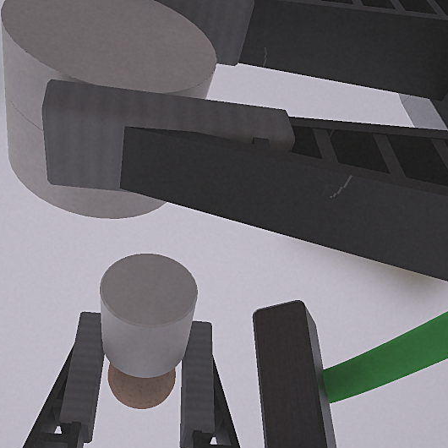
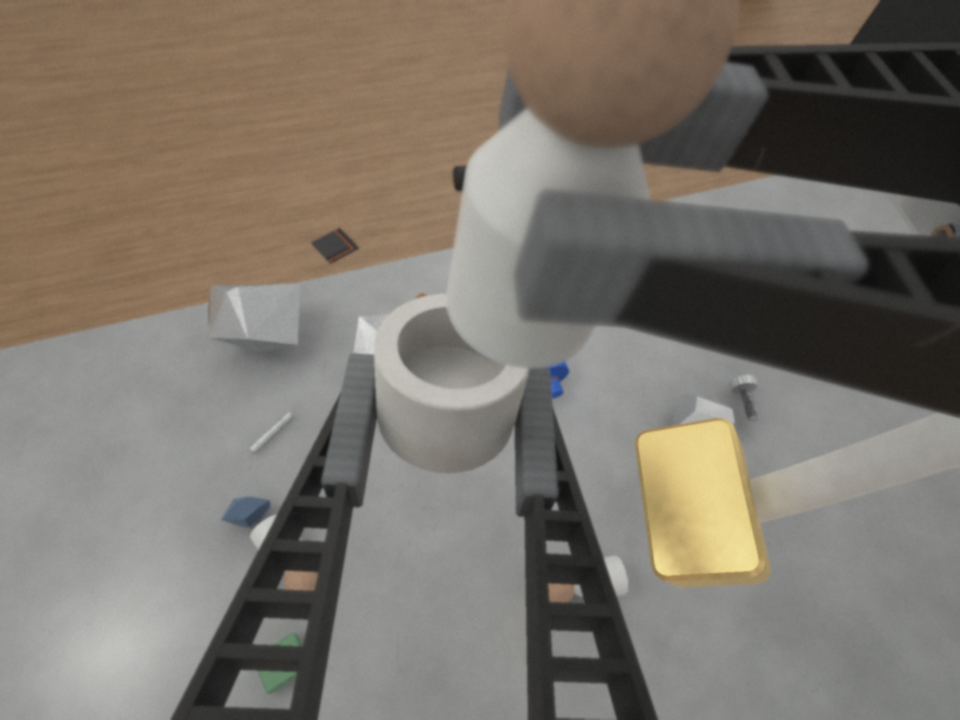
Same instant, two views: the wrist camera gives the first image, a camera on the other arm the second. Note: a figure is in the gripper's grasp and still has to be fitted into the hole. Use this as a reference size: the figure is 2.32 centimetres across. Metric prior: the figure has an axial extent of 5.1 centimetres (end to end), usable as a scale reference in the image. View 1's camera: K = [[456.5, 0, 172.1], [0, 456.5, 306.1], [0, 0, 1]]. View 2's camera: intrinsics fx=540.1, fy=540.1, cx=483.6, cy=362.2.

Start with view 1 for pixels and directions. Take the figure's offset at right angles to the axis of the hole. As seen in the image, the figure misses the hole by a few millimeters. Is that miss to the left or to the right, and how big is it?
To the right, 16.5 mm
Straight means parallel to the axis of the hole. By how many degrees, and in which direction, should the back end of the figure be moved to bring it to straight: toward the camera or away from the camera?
2°, away from the camera
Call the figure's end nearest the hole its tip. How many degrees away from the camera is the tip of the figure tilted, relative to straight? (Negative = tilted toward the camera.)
2°
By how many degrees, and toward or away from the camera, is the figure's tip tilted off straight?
2 degrees, away from the camera.
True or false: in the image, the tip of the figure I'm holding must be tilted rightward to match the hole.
True
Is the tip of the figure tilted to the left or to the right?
The tip is tilted to the left.
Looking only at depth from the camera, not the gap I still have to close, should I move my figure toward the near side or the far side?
Toward the far side.
